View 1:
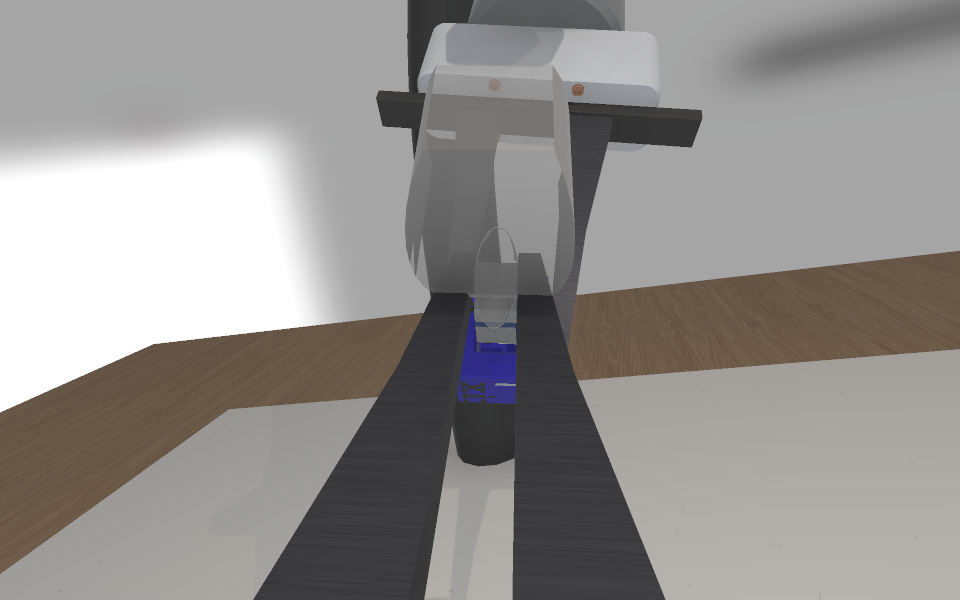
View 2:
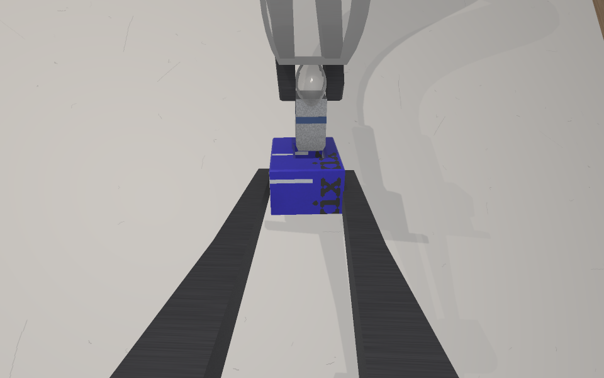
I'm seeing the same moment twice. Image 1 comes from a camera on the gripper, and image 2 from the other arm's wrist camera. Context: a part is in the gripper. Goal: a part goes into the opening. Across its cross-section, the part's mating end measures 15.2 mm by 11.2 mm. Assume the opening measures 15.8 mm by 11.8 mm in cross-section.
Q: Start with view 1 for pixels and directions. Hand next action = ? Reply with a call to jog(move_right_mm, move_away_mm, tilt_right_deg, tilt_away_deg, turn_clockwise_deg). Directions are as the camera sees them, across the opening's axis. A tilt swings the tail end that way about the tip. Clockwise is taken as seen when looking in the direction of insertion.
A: jog(0.0, 0.1, 0, 0, 0)
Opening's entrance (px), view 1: (497, 327)
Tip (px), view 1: (497, 323)
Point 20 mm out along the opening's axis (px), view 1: (496, 290)
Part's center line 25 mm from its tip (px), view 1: (496, 275)
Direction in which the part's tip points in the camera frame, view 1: [0.04, 0.55, 0.84]
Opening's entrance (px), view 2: (309, 150)
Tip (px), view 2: (309, 145)
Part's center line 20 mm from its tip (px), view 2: (310, 94)
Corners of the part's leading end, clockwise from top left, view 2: (297, 139), (319, 139), (322, 150), (298, 150)
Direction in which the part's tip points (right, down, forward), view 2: [0.00, 0.89, 0.46]
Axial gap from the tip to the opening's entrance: 2 mm
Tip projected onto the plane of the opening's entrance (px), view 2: (309, 150)
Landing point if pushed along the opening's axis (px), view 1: (497, 327)
